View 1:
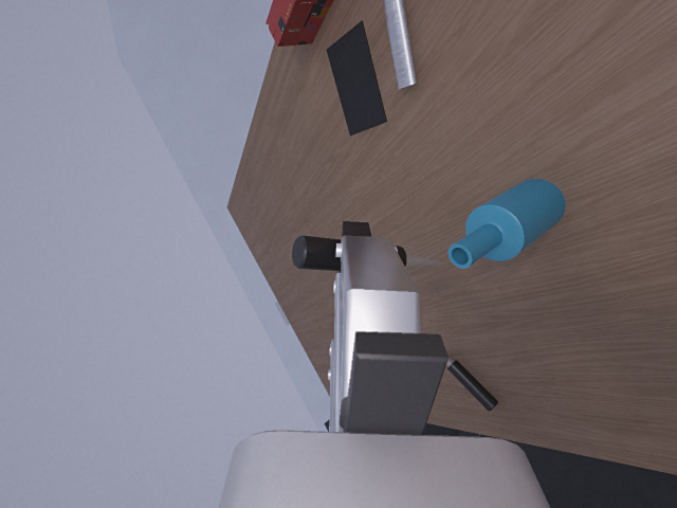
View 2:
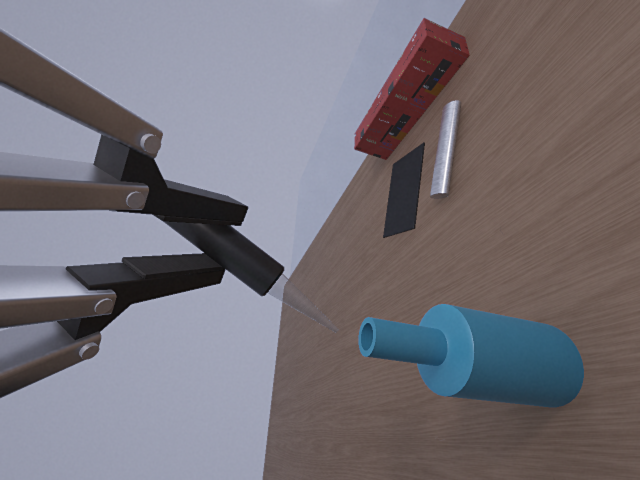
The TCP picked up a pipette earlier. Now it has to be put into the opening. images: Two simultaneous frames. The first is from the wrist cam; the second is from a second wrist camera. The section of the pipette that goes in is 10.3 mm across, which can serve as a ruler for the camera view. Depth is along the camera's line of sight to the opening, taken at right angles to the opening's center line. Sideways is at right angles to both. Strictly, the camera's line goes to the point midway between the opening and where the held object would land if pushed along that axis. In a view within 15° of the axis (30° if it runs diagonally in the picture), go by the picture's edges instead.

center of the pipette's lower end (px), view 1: (442, 263)
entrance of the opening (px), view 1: (459, 256)
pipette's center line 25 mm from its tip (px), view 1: (410, 261)
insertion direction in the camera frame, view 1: [0.77, -0.39, 0.51]
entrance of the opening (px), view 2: (366, 336)
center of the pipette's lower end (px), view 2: (337, 330)
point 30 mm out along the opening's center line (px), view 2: (298, 326)
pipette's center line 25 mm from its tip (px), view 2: (290, 295)
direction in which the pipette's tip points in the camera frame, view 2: [0.79, 0.62, 0.05]
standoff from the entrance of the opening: 12 mm
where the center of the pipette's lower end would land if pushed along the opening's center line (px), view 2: (363, 334)
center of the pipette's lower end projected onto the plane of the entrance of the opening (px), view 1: (454, 255)
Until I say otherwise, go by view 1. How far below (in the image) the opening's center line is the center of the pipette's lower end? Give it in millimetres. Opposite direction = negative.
-2
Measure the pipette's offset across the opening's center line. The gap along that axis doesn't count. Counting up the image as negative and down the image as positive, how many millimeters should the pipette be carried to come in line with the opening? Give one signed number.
+2 mm
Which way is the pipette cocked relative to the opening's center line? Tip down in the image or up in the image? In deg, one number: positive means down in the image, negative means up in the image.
26
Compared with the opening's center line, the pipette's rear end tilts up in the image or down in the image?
up
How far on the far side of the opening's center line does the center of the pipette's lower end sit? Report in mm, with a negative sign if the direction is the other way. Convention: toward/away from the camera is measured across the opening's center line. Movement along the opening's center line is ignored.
3
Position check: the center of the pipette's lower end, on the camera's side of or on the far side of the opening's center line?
far side
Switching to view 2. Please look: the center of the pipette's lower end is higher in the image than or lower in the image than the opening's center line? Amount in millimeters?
0 mm
